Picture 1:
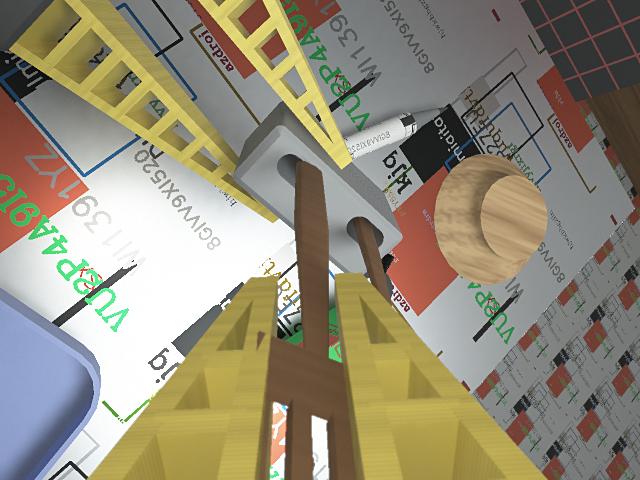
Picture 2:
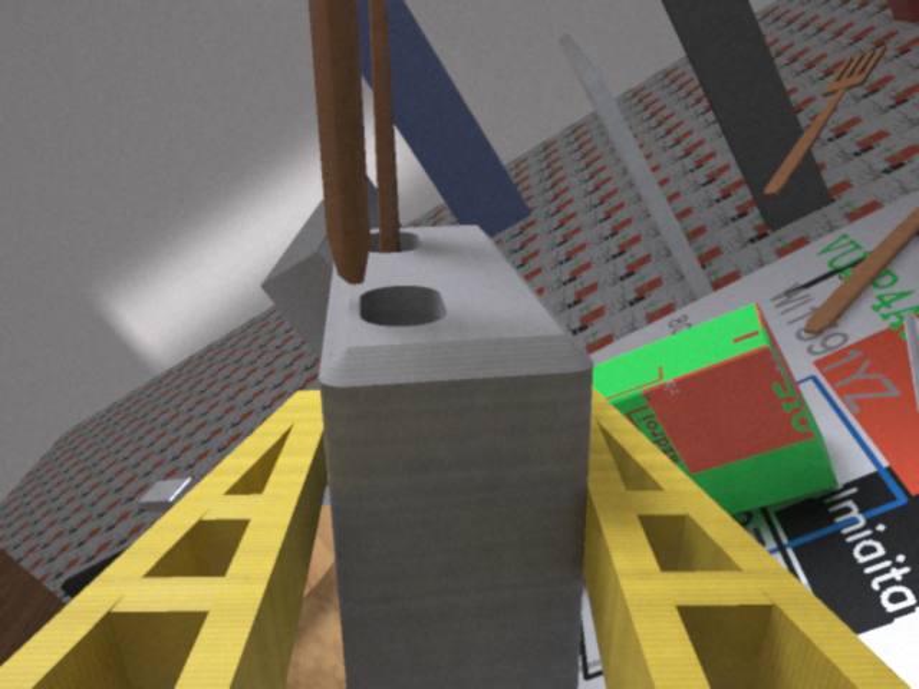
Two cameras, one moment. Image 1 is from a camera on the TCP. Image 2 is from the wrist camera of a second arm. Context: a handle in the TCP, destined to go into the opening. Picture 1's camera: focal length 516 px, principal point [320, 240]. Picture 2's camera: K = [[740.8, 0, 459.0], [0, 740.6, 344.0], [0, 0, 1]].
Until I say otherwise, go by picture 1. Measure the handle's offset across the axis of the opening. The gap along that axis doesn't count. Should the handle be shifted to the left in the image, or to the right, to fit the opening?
It should be shifted to the left.
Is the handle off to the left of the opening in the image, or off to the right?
It's off to the right.
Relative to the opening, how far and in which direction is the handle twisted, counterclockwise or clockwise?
It's twisted 17° counterclockwise.
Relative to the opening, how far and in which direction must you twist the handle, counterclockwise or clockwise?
Twist it 17° clockwise.
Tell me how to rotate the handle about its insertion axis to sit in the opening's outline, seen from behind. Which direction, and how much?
Clockwise, 17 degrees
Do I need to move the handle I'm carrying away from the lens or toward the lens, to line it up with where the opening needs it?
I need to move it away from the lens.
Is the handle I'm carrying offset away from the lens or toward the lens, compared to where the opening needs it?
It's offset toward the lens.
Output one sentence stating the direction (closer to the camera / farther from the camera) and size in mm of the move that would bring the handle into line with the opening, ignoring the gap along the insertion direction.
Move it 3 mm farther from the camera.
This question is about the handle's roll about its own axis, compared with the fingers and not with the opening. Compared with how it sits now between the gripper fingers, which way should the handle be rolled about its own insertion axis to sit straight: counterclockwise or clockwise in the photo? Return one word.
counterclockwise
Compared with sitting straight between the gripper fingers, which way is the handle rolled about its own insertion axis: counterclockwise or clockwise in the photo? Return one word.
clockwise
